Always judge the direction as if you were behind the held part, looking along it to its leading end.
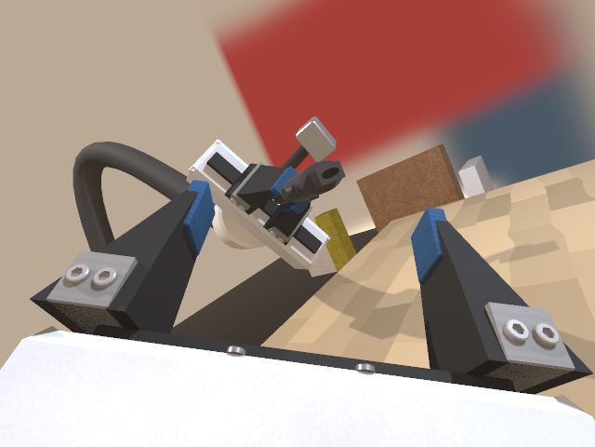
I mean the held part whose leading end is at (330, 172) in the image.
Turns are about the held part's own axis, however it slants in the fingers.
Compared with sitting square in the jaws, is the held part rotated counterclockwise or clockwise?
counterclockwise
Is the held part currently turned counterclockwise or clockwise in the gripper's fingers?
counterclockwise
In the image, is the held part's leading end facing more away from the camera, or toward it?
toward
